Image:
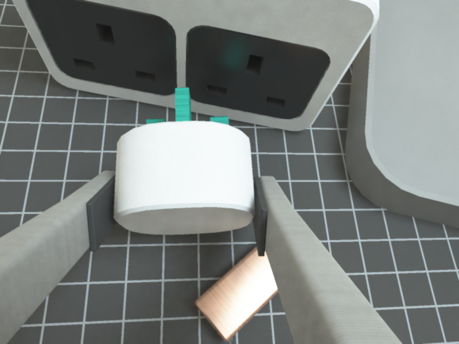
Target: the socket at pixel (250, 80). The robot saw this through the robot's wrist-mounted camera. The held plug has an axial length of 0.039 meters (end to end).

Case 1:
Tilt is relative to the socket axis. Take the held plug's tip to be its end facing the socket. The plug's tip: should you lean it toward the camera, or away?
away
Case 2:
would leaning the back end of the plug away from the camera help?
no
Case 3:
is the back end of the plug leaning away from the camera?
yes
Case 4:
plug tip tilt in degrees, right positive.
-12
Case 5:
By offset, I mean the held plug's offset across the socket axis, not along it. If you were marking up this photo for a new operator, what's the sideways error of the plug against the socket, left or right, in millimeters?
Left, 19.6 mm
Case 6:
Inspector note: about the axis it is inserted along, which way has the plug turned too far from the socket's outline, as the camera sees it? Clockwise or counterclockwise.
counterclockwise
